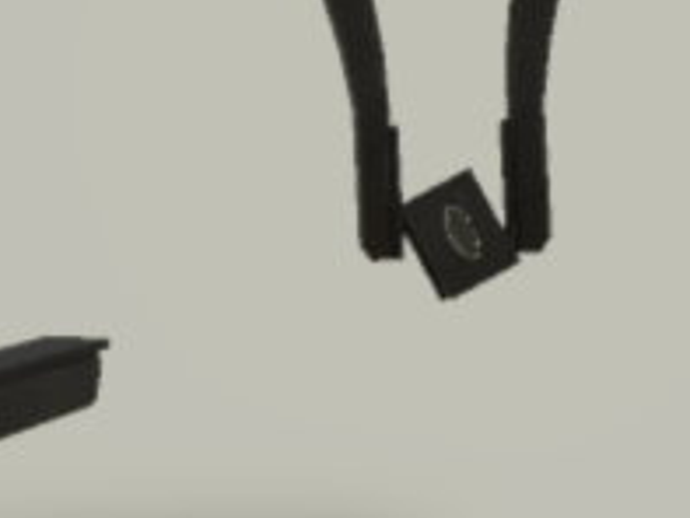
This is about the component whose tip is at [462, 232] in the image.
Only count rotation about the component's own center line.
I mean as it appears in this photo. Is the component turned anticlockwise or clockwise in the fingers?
Anticlockwise

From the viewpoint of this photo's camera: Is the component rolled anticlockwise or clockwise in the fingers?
Anticlockwise
